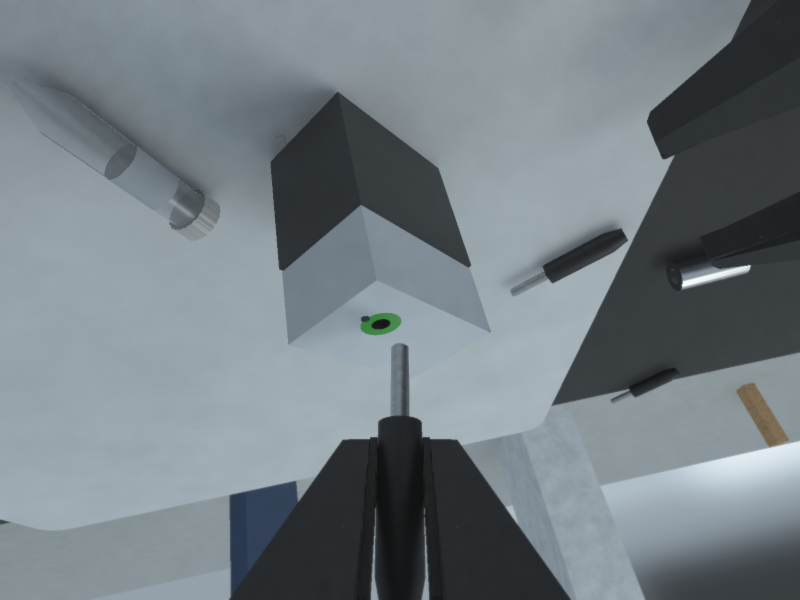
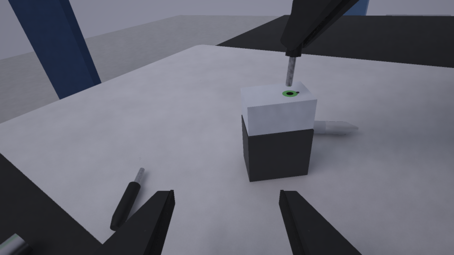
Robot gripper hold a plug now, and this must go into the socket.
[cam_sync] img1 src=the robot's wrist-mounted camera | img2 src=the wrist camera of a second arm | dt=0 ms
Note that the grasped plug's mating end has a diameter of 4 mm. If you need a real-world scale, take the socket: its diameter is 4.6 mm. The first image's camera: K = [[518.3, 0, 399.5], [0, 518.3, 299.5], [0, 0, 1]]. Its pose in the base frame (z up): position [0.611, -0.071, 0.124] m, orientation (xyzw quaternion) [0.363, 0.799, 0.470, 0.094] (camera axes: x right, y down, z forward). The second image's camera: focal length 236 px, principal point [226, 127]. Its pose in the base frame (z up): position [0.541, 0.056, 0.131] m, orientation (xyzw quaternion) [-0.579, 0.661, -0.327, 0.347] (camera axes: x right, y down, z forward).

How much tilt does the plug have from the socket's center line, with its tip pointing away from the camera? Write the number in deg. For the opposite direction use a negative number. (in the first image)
1
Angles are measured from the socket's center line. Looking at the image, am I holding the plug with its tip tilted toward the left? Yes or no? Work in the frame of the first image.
No
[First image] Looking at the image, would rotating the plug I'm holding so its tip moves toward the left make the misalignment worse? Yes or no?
No
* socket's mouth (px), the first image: [380, 324]
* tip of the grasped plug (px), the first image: [399, 345]
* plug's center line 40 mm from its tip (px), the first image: [399, 540]
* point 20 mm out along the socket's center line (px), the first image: [397, 405]
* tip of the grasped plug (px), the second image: [288, 86]
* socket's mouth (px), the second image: [289, 93]
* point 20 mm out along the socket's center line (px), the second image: [292, 62]
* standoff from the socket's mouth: 6 mm
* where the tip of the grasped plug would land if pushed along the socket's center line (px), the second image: [287, 95]
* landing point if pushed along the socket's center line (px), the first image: [394, 321]
